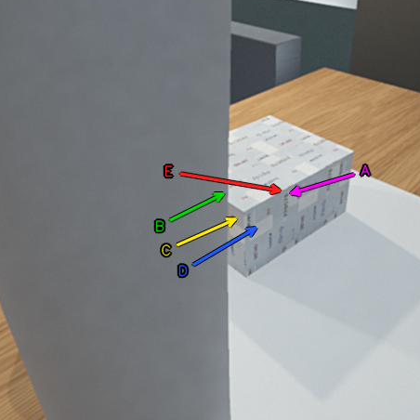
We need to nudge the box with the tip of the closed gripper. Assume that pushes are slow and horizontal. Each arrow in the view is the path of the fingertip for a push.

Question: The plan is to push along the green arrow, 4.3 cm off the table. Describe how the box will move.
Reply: It slides along with almost no turn.
